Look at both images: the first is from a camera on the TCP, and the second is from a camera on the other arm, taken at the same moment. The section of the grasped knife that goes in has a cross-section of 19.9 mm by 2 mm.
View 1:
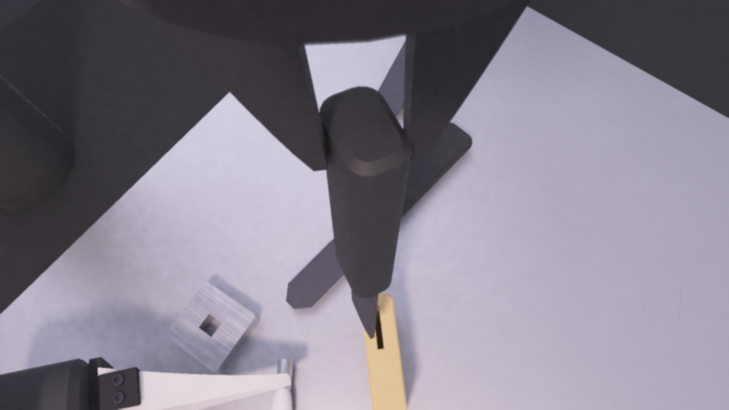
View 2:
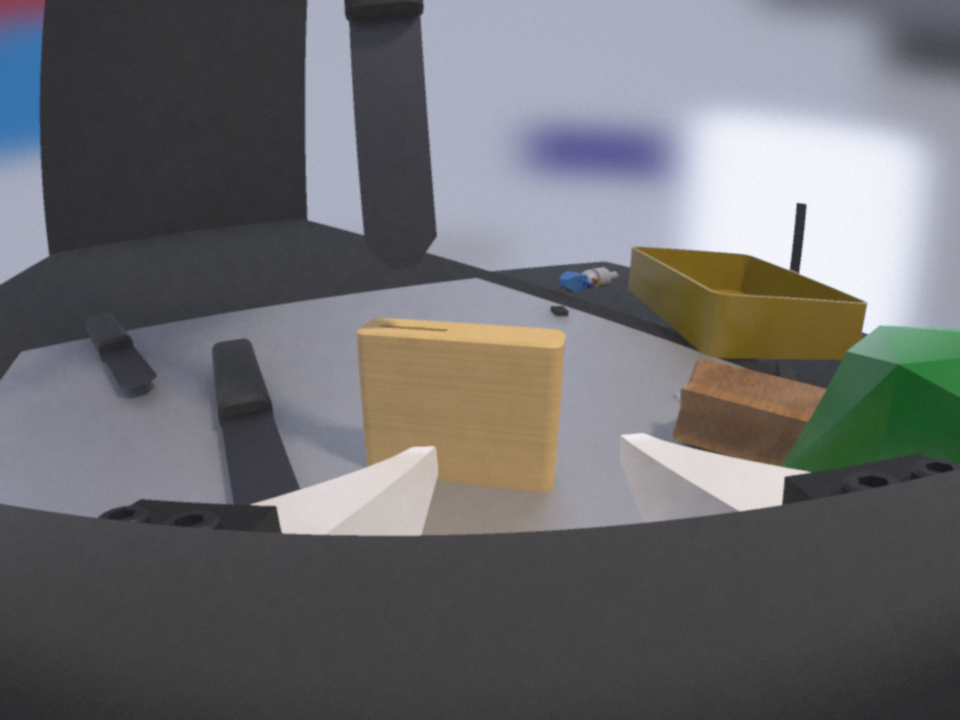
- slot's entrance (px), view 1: (378, 327)
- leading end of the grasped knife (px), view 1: (362, 323)
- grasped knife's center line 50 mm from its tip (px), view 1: (363, 288)
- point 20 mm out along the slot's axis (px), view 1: (377, 320)
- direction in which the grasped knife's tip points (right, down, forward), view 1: [-0.01, 0.46, 0.89]
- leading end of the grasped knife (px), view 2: (403, 268)
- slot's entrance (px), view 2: (412, 327)
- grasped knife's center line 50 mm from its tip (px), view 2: (389, 91)
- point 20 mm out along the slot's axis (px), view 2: (411, 261)
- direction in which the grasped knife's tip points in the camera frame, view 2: [0.07, 0.96, 0.27]
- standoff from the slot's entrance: 1.91 cm
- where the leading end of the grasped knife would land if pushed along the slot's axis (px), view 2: (405, 334)
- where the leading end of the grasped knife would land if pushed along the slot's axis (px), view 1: (364, 329)
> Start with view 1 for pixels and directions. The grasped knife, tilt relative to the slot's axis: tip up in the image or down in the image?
down
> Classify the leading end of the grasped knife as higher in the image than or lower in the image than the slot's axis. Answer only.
lower
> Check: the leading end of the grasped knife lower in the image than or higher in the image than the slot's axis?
lower
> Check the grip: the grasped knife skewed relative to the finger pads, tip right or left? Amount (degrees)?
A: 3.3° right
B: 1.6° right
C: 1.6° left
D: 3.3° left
D
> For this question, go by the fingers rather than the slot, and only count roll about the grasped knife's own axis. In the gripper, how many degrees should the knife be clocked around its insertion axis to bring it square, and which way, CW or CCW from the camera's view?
19.3° CW
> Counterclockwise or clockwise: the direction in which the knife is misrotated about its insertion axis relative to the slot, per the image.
counterclockwise
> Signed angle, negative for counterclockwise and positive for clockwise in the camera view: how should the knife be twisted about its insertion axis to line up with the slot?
19.2°
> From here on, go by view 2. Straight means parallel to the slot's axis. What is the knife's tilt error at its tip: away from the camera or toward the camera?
The tip is off by 5.0° toward the camera.
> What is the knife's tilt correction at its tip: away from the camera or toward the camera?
The tip needs 5.0° away from the camera.
